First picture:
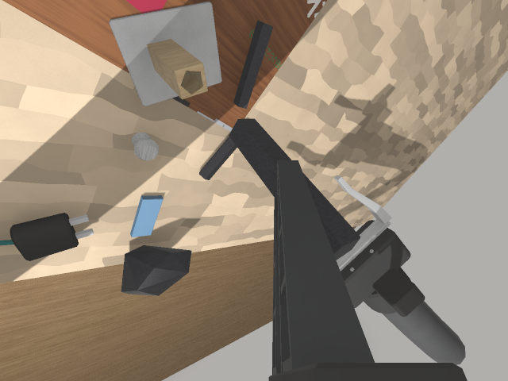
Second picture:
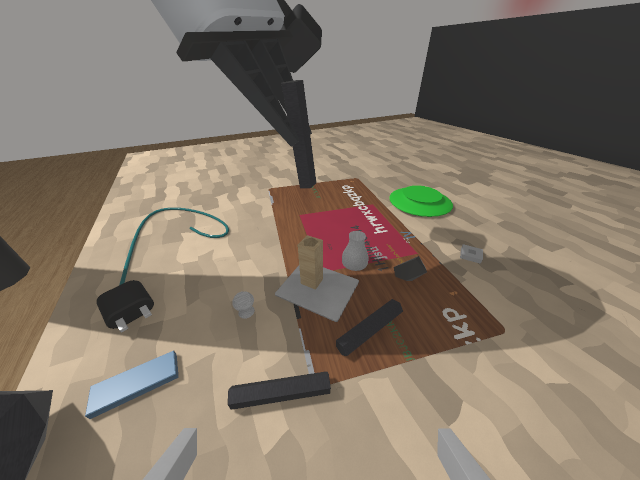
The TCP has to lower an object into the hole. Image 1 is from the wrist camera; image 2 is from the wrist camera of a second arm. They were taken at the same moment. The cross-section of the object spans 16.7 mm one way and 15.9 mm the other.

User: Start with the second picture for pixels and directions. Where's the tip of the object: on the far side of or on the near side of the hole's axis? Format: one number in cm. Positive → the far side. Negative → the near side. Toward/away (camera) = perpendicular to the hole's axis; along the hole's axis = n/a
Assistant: -0.12
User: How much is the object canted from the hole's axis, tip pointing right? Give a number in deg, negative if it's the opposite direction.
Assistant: 5.8
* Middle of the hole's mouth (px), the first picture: (192, 82)
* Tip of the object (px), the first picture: (242, 130)
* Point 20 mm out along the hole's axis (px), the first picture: (204, 93)
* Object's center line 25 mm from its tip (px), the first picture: (265, 158)
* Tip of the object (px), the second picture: (307, 185)
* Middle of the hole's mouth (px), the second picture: (310, 242)
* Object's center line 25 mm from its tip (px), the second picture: (303, 158)
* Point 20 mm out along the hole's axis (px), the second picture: (309, 226)
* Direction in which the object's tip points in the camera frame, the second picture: [0.11, 0.78, 0.61]
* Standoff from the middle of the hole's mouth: 6.71 cm
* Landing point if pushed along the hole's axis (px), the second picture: (309, 242)
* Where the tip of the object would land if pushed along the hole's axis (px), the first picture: (192, 84)
